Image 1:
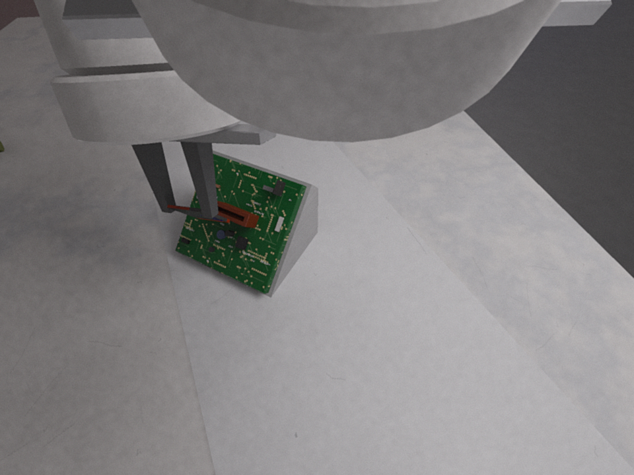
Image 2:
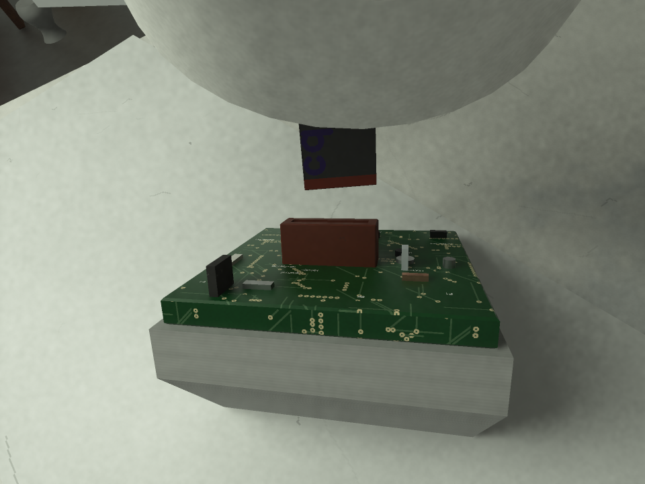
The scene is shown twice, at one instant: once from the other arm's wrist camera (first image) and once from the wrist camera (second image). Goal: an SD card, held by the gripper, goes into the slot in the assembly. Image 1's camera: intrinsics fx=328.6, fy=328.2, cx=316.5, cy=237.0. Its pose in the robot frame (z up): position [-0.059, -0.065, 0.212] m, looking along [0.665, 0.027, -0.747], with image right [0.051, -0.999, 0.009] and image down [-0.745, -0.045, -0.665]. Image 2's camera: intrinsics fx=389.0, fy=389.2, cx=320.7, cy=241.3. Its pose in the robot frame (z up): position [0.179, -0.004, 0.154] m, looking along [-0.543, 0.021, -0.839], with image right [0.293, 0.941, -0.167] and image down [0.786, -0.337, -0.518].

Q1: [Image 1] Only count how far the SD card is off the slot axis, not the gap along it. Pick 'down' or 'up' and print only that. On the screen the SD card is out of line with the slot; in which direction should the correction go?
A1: up
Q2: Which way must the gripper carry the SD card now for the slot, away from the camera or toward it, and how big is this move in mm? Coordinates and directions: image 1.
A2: Toward the camera, 4.1 mm.
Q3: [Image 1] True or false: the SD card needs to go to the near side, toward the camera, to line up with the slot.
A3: True
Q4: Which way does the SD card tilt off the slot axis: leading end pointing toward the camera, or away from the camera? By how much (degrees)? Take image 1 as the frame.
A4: Away, 2.2 degrees
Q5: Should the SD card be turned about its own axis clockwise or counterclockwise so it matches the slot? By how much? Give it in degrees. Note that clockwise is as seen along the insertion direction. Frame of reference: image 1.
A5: Clockwise, 13.4 degrees
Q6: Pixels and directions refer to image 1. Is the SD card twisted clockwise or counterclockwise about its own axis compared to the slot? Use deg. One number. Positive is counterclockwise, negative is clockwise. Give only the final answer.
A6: +13.4
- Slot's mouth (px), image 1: [229, 213]
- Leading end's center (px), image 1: [214, 219]
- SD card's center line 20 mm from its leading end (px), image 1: [196, 212]
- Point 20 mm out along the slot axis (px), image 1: [211, 210]
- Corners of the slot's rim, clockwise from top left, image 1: [215, 205], [244, 216], [243, 221], [214, 209]
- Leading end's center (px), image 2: [340, 186]
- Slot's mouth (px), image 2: [329, 221]
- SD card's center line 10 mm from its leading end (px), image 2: [338, 156]
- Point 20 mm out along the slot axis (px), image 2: [327, 158]
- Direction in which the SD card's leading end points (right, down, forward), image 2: [0.07, 0.92, 0.39]
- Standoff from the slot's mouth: 10.4 mm
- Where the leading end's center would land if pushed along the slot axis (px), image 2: [341, 217]
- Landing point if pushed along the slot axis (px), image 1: [223, 220]
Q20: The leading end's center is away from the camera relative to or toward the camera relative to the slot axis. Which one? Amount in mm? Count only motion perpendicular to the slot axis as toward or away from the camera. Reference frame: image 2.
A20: Away, 5.8 mm
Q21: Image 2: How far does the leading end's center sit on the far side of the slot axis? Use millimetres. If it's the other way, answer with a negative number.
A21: +5.8
